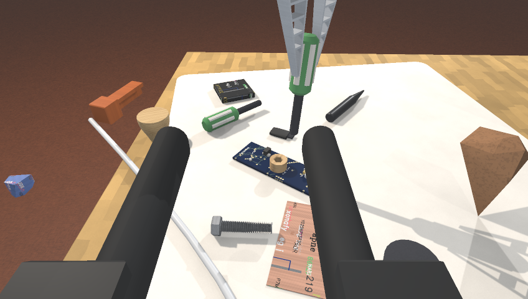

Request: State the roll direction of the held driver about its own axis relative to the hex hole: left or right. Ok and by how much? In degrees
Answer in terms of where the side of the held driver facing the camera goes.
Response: Unclear from this view: somewhere between 12° left and 33° right. A closer look or another angle would help.

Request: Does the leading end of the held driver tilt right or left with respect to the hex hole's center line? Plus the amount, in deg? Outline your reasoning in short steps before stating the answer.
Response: Leading end at [293, 133]
50 mm back along its center line: [300, 82]
If it were straight, that would be at [297, 84]
The difference has a component of 3.7 px right
At about 1.2 px/mm, that's 3.7 / 1.2 = 3.1 mm
Its tail end leans asin(3.1 / 50) = 4° that way, so its leading end points left
Answer: left, 4°

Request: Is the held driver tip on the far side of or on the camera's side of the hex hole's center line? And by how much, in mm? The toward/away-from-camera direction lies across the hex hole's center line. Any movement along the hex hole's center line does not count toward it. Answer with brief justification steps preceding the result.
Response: Leading end at [293, 133], hex hole at [278, 159]
Gap along the axis ≈ 39.0 mm
Pushed straight in, it lands at [291, 165]
Its miss has a component of 4.9 px towards the camera
Scale that way ≈ 0.64 px/mm
Offset = 4.9 / 0.64 = 7.7 mm
Answer: camera's side, 7.7 mm

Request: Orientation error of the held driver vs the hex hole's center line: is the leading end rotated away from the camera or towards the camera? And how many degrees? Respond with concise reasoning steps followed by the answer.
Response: Leading end at [293, 133]
50 mm back along its center line: [300, 82]
If it were straight, that would be at [297, 84]
The difference has a component of 2.8 px away from the camera
At about 0.54 px/mm, that's 2.8 / 0.54 = 5.2 mm
Its tail end leans asin(5.2 / 50) = 6° that way, so its leading end points towards the camera
Answer: towards, 6°
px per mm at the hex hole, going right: 1.0
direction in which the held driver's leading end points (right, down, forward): [-0.07, 0.83, 0.55]
